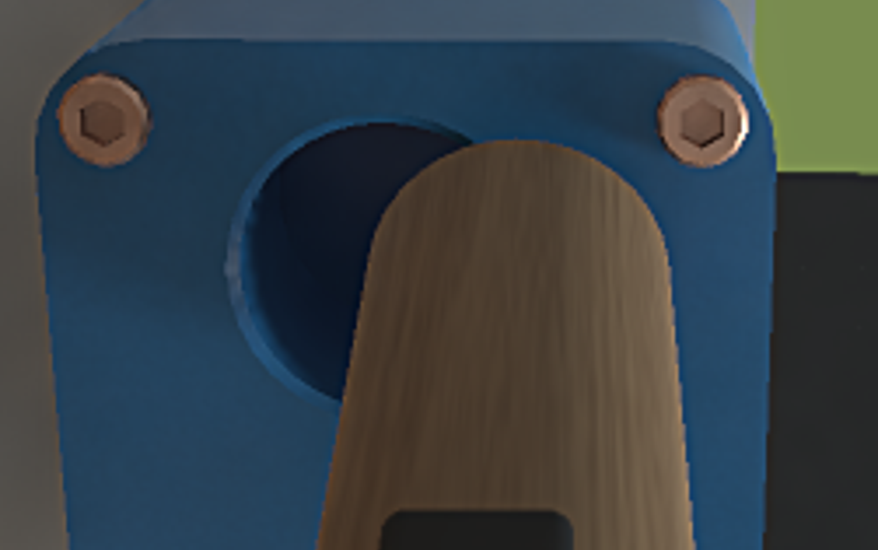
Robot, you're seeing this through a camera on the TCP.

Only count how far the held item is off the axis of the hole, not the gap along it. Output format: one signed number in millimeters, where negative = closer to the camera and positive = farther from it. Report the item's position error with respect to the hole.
-2.7
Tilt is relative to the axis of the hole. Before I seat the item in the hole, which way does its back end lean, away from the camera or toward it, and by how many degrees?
Away from the camera, by 8.4 degrees.
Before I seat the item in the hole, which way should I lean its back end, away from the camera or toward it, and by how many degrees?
Toward the camera, by 8.4 degrees.
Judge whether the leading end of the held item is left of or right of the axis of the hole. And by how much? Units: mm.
Right, 9.5 mm
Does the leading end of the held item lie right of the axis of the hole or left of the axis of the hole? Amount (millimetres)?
Right, 9.5 mm
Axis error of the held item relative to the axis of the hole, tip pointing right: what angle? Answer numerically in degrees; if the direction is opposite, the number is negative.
-2.4
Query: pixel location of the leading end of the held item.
(518, 283)
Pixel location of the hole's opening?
(385, 272)
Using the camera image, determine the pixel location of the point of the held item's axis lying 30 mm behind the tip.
(509, 489)
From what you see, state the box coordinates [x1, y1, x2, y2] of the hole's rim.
[238, 126, 532, 412]
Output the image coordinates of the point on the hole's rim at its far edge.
(358, 410)
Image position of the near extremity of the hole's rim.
(414, 128)
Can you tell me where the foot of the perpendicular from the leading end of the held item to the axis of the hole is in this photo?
(380, 289)
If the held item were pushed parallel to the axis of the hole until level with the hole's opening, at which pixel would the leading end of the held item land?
(520, 266)
